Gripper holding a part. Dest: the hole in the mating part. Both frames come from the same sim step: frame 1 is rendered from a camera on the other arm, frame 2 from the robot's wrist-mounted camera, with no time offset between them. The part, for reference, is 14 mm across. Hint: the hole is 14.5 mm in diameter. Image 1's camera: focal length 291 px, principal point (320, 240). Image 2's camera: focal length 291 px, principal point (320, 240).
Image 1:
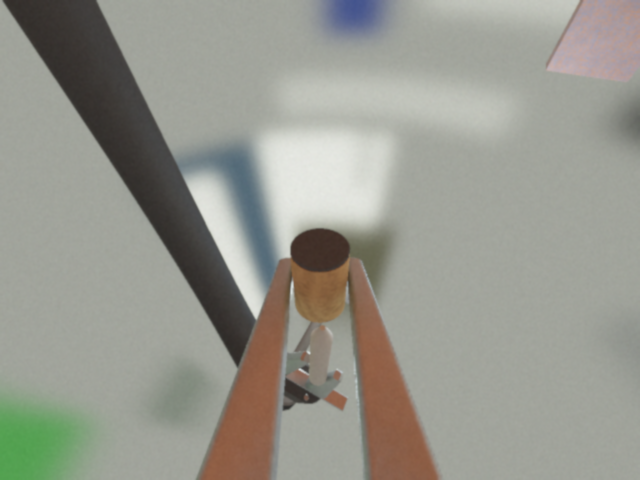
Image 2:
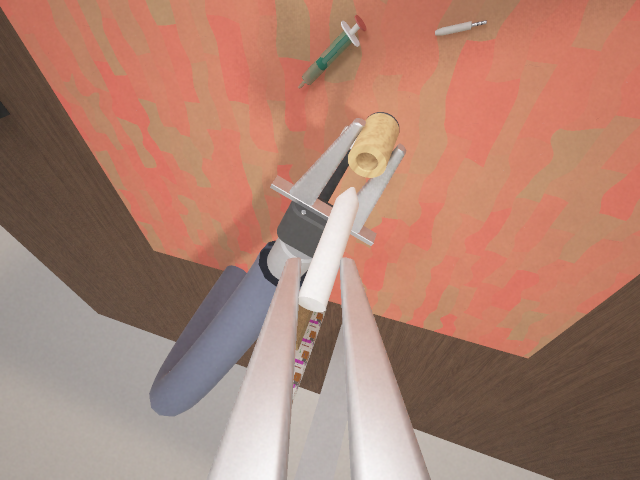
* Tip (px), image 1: (322, 327)
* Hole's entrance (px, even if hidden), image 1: (319, 300)
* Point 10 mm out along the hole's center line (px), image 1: (319, 311)
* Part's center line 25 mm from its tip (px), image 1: (320, 346)
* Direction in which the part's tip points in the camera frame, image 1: [0.04, -0.70, -0.72]
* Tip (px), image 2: (352, 188)
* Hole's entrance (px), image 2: (366, 162)
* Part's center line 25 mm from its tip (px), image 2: (341, 218)
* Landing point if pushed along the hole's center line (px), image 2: (365, 160)
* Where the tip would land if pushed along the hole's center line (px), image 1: (323, 299)
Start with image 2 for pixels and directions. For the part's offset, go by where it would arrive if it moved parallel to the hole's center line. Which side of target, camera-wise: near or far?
Near.
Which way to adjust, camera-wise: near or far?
Far.
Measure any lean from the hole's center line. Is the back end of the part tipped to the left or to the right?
right
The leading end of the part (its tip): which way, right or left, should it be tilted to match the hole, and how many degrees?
Right, 3°
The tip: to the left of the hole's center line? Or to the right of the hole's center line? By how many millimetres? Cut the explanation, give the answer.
Left, 1.4 mm
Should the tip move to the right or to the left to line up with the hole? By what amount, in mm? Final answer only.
Right, 1.4 mm
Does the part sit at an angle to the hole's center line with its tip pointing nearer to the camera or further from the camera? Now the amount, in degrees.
Further, 4 degrees
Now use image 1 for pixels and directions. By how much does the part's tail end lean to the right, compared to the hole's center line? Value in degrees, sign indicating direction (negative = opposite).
-2
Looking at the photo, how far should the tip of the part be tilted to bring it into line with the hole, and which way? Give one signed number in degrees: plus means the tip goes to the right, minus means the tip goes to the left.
-2°
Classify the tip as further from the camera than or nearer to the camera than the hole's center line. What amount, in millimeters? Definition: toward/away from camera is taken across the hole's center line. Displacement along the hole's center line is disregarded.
Further, 0.9 mm
